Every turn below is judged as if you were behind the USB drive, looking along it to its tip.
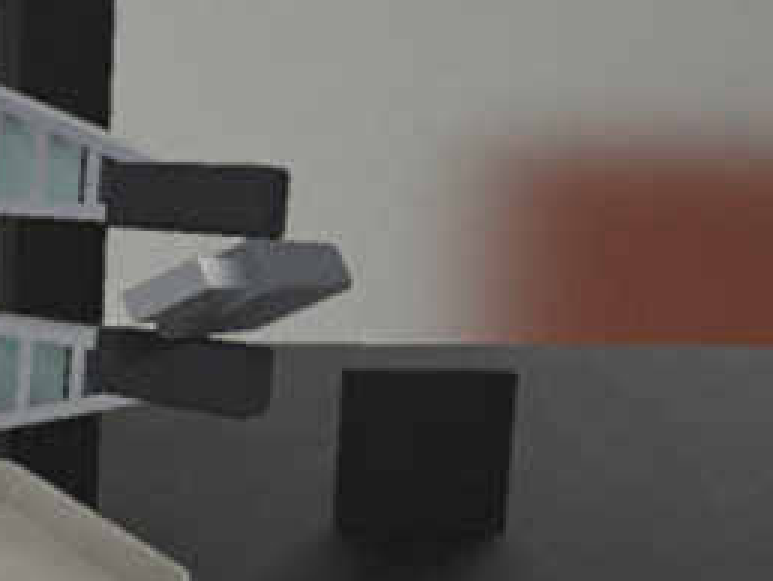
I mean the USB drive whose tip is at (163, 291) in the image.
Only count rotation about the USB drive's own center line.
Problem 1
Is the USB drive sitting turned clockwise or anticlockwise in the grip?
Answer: Clockwise
